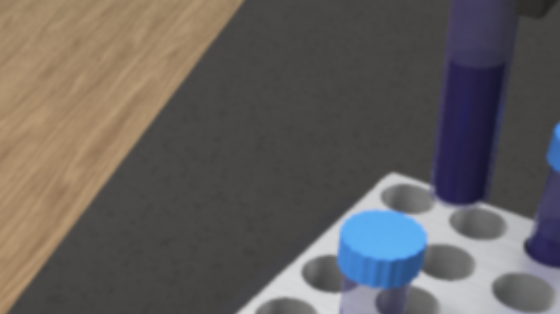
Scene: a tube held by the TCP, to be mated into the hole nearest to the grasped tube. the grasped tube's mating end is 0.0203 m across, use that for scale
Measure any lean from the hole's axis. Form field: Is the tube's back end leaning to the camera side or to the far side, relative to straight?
The back end leans 4° to the far side.

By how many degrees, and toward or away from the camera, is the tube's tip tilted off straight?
4 degrees, toward the camera.

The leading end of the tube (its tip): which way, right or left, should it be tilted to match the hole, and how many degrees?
Left, 4°

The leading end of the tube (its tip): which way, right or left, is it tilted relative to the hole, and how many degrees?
Right, 4°
